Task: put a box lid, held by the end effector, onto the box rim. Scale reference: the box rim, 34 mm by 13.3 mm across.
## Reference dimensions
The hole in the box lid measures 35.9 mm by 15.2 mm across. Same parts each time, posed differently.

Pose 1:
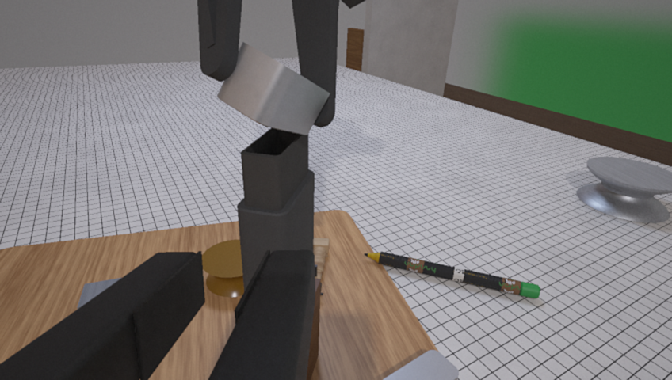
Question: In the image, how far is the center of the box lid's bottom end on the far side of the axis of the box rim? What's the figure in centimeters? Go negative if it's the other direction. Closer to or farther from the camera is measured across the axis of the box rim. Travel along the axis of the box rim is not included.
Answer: -0.6

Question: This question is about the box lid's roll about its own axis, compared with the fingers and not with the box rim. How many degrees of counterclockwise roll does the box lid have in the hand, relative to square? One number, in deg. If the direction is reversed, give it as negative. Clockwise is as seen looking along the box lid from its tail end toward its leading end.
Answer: 25

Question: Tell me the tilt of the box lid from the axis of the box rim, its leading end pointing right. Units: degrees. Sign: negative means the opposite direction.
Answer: -29

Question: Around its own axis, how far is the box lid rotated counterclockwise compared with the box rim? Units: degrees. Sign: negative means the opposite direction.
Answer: -9

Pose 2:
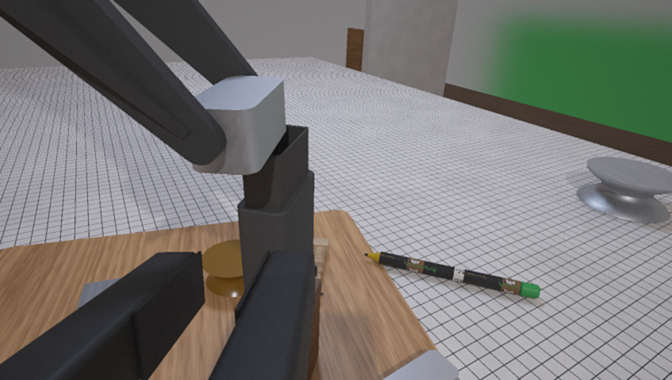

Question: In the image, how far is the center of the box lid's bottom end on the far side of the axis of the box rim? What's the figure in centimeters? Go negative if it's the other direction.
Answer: -1.8

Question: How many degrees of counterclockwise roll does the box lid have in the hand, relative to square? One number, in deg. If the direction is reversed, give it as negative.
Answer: 1

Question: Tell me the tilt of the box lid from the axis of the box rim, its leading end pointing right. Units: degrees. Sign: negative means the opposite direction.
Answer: 2

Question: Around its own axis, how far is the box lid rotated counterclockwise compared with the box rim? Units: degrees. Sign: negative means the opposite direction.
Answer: 7

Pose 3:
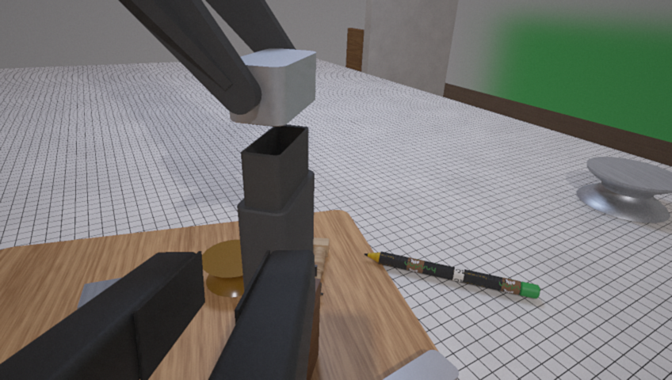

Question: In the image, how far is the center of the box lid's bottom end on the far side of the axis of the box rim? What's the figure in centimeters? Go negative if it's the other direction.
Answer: 0.0

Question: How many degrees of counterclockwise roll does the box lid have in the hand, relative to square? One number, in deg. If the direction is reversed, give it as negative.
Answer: 0

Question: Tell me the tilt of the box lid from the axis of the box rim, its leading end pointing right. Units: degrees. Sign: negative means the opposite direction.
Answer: 0

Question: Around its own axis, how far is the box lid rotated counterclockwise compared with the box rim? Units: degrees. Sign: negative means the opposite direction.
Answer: 0

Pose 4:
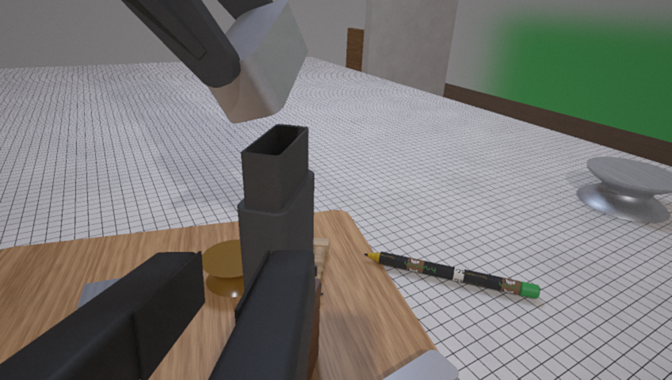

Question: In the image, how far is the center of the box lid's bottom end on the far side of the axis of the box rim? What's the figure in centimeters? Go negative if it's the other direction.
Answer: -0.6

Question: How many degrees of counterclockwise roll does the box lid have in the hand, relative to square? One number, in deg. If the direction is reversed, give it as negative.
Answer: -3

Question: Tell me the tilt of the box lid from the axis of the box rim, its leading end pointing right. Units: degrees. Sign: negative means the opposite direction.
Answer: 24

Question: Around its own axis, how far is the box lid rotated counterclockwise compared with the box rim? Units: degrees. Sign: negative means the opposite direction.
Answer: 0
